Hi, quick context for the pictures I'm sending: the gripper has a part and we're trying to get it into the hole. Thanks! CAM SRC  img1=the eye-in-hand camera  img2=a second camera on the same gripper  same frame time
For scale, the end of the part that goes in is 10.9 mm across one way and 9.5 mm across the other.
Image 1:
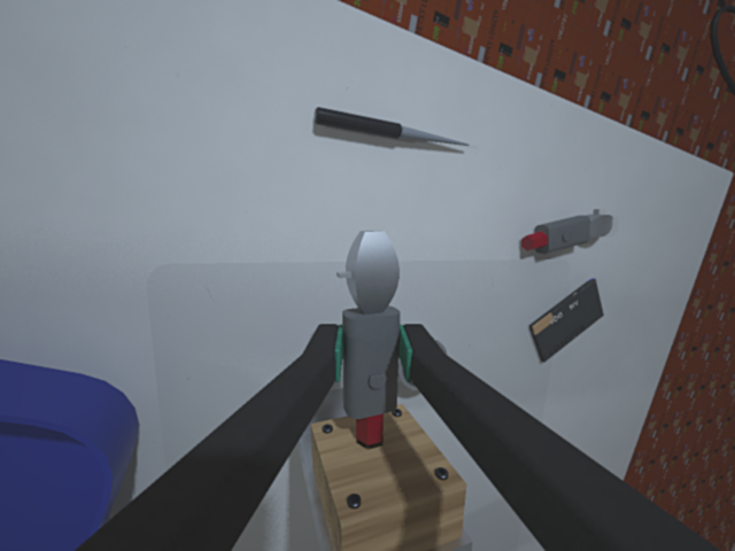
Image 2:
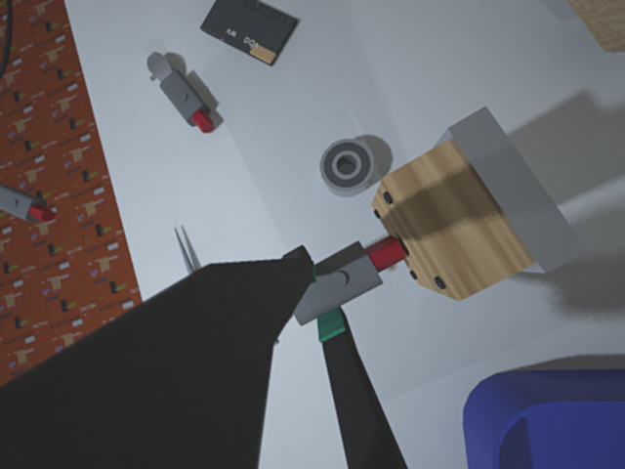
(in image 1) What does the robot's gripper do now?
It's lined up and straight, so push it straight in.
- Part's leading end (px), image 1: (369, 435)
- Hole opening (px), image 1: (369, 438)
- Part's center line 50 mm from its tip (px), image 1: (371, 307)
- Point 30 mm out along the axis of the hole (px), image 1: (370, 365)
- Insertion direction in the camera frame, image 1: [0.00, 0.97, 0.23]
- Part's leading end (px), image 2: (398, 246)
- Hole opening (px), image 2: (401, 244)
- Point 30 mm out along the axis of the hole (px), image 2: (334, 280)
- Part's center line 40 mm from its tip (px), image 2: (310, 294)
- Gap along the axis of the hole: 1 mm
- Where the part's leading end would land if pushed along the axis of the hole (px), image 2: (401, 244)
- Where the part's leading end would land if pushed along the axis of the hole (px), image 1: (369, 438)
